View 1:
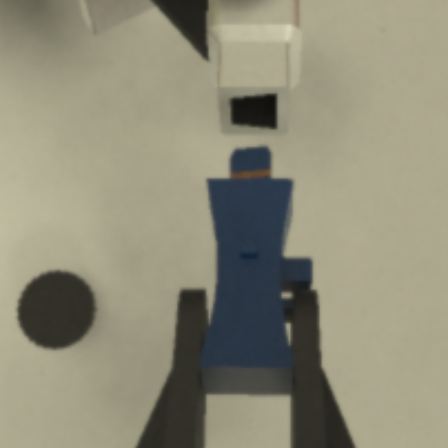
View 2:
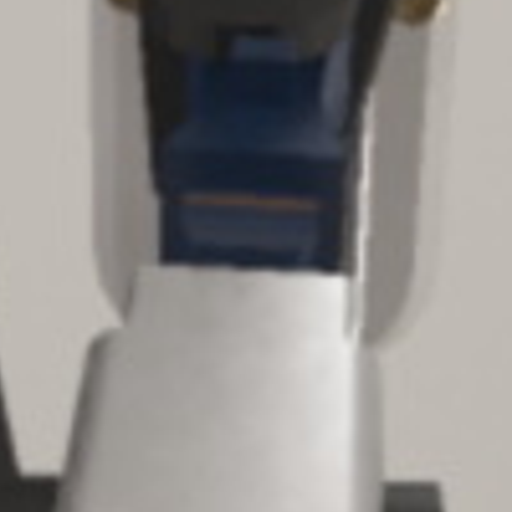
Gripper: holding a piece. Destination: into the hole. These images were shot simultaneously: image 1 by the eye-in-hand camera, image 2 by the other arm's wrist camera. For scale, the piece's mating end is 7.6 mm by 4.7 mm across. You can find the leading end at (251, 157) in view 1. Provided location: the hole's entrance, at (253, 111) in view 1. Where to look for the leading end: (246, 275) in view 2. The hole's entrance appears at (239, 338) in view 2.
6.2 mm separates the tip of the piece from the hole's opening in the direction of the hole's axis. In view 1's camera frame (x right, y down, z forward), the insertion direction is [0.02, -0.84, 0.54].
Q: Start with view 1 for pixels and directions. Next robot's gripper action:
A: It's lined up and straight, so guide it straight in.
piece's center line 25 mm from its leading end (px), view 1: (247, 376)
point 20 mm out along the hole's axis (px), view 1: (251, 271)
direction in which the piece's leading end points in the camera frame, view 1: [0.02, -0.84, 0.55]
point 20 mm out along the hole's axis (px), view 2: (258, 146)
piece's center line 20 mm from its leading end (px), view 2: (264, 99)
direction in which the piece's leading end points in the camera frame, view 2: [-0.07, 0.42, -0.90]
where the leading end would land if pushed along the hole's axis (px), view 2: (239, 341)
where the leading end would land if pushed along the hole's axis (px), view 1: (252, 111)
